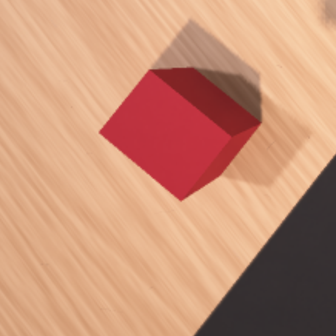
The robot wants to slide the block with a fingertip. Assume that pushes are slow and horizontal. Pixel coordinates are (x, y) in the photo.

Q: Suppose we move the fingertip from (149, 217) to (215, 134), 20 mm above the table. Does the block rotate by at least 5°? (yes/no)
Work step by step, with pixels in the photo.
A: In the photo, it goes mostly up.
The center of mass is at (187, 127). Projected to the push's height, it's at (180, 129).
The push's line passes right of the center of mass.
Pushing up, right of the center of mass, turns it counterclockwise.
Answer: yes
